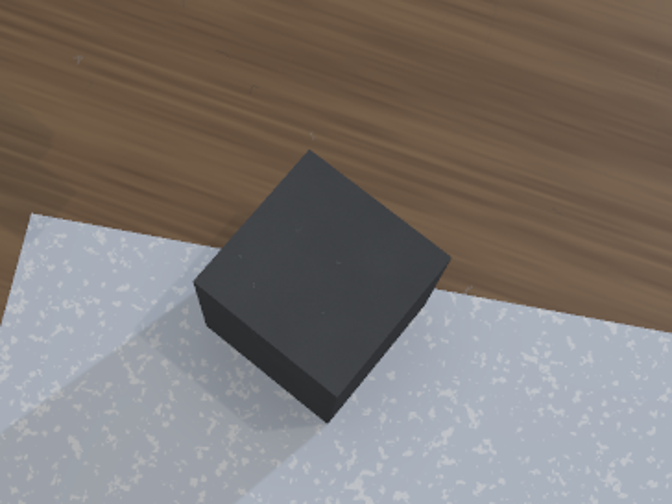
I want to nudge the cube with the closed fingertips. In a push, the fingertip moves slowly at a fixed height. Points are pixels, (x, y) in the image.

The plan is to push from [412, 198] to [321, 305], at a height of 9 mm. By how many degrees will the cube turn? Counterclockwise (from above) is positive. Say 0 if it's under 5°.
0
